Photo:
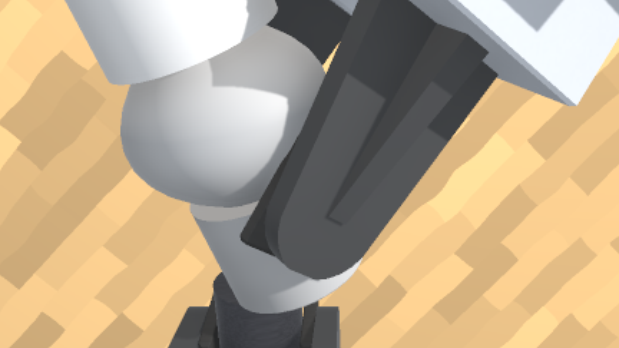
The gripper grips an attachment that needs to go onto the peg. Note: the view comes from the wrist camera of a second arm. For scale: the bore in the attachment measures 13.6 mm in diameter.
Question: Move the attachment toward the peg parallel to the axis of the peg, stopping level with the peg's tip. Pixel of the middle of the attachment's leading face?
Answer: (301, 290)

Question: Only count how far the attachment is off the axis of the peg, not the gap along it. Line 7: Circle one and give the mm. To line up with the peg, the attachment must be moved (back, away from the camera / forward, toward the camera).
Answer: Back, away from the camera, 3 mm

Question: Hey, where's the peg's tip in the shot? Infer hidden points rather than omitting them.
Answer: (257, 282)

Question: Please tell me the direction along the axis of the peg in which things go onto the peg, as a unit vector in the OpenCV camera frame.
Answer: [0.00, 0.86, 0.51]

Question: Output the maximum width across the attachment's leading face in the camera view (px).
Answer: 137

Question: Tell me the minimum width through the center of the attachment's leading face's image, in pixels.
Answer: 65

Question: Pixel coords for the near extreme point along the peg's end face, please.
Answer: (257, 305)

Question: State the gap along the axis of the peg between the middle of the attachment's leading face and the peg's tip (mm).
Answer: 3

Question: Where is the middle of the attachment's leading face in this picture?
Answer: (300, 271)

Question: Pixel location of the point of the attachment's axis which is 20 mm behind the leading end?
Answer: (244, 152)

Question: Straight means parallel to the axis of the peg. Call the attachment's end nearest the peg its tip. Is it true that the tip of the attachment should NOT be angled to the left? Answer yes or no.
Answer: no

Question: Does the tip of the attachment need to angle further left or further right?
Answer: Further left

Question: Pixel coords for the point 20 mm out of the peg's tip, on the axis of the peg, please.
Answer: (246, 158)

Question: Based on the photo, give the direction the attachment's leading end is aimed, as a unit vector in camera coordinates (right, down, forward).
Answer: [0.33, 0.79, 0.51]

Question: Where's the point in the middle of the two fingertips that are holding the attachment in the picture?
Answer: (237, 219)

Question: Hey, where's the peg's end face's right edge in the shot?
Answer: (300, 279)
